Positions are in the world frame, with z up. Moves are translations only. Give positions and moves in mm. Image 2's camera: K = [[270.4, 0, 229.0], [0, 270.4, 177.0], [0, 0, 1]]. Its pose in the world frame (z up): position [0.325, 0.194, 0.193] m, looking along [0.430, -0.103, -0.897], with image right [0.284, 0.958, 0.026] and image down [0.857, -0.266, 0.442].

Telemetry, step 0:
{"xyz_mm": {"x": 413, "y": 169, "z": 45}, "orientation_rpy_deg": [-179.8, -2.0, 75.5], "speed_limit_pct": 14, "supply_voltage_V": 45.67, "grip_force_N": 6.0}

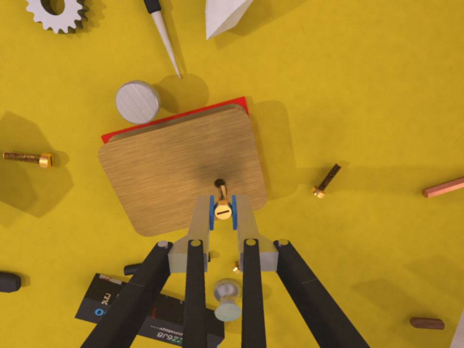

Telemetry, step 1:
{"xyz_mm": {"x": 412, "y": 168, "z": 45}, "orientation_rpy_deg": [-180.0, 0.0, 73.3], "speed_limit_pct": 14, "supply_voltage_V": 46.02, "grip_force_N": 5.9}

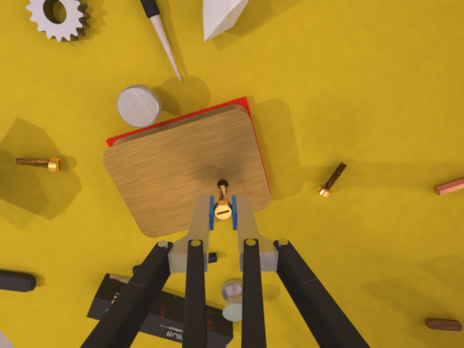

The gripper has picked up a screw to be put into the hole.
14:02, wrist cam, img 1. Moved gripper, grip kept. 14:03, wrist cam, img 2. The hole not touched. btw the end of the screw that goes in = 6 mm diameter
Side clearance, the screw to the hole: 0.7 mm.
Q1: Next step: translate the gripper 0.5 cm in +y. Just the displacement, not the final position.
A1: {"x": 0, "y": 5, "z": 0}
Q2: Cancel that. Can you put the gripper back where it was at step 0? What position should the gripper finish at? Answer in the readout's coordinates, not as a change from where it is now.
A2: {"x": 413, "y": 169, "z": 45}
